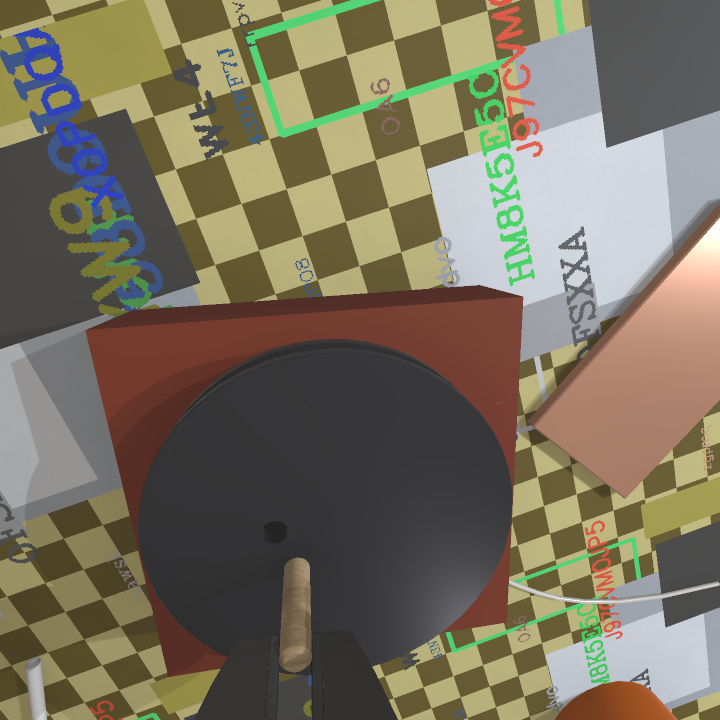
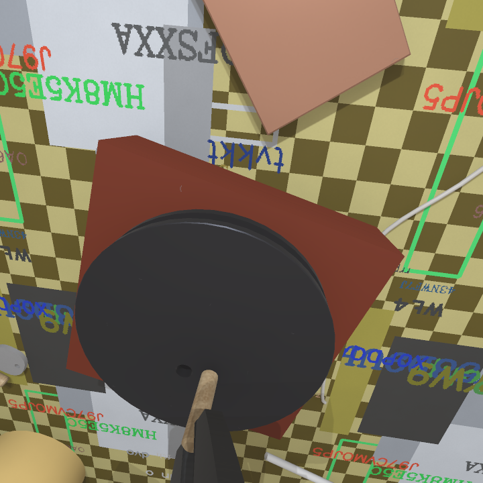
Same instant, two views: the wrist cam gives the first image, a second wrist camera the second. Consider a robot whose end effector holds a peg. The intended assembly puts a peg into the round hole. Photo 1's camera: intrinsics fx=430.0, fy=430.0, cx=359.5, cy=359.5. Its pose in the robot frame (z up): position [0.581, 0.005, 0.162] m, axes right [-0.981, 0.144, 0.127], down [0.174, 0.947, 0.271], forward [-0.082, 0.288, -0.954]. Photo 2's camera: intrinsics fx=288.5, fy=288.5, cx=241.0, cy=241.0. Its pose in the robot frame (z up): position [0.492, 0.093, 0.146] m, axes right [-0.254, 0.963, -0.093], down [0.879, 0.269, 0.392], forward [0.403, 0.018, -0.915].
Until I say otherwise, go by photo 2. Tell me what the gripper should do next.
Move the peg 11.8 mm to the left and 4.5 mm away from the viewer. Then guide it straight in.

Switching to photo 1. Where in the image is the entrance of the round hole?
x=275, y=532

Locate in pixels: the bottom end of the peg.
x=297, y=566

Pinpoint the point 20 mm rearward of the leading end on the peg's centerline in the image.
x=296, y=621

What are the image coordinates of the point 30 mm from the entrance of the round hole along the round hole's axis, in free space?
x=267, y=617

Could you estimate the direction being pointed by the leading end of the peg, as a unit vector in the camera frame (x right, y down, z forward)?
[-0.13, -0.25, 0.96]

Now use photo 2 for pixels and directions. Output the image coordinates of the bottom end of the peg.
x=210, y=374

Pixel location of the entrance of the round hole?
x=184, y=371

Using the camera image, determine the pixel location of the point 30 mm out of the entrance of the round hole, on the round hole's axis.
x=161, y=437

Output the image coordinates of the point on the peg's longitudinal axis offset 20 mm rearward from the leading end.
x=199, y=416

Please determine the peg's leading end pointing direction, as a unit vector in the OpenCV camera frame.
[0.11, -0.38, 0.92]

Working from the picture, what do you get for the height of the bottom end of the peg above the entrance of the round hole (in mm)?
1.9

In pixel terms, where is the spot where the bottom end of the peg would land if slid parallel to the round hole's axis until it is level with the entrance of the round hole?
x=210, y=371

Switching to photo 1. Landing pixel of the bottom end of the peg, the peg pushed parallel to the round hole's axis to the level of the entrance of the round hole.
x=297, y=561

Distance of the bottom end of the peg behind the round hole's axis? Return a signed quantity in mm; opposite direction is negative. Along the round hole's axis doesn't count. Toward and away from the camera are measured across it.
10.5
